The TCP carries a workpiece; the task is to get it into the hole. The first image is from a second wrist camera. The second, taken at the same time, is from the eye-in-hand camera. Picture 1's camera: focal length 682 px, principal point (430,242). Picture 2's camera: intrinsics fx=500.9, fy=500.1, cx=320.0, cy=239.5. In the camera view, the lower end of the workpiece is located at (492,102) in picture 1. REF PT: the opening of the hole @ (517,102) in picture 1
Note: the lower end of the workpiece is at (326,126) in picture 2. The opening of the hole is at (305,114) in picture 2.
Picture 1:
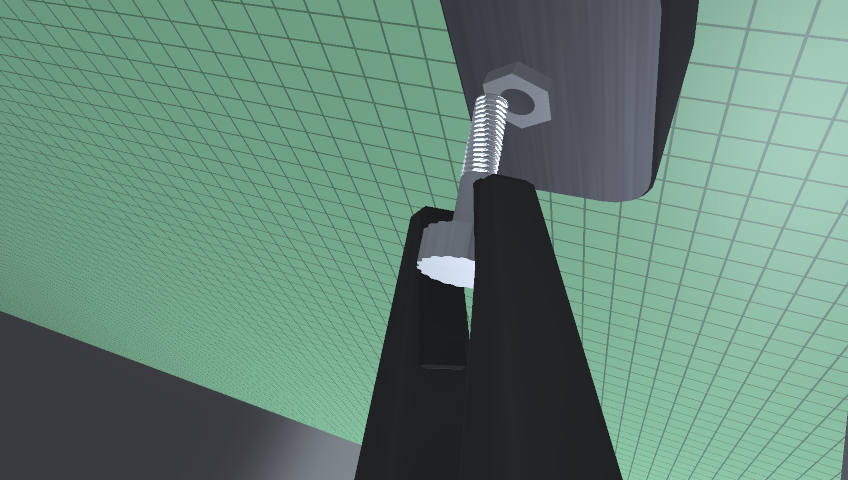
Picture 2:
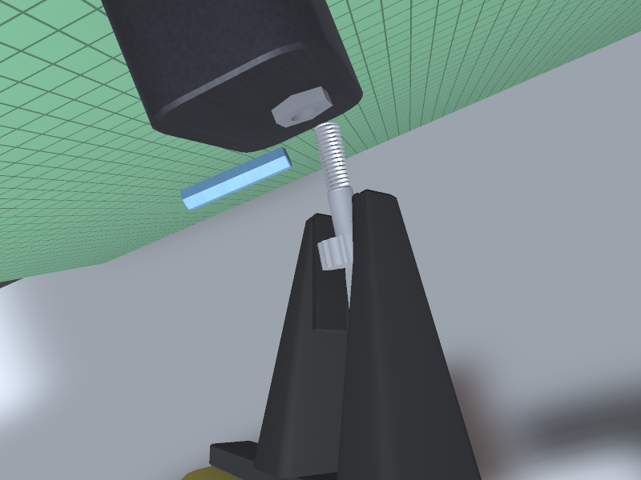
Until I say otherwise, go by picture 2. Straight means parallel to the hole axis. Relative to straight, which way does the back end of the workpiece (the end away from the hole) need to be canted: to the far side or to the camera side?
Far side

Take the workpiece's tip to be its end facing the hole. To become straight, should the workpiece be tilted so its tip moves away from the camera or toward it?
It should be tilted so its tip moves toward the camera.

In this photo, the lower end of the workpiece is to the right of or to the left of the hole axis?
right

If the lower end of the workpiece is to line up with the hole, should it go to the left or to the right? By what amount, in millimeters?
3.4 mm left

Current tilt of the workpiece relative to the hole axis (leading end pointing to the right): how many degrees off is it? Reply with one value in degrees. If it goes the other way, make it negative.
10.0

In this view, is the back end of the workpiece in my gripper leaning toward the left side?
Yes

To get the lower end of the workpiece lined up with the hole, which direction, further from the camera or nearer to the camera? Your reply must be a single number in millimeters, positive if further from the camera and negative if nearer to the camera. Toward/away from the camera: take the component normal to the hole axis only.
-2.8

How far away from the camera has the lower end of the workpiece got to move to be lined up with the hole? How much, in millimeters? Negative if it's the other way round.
-2.8
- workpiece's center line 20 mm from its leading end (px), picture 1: (473,205)
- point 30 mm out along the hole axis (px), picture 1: (458,239)
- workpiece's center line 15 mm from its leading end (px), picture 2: (339,189)
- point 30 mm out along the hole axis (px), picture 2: (355,239)
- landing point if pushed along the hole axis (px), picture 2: (320,111)
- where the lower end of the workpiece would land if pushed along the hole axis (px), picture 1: (499,87)

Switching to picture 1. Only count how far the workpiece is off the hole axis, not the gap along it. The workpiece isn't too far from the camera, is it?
No, it isn't.

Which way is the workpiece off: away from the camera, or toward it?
toward
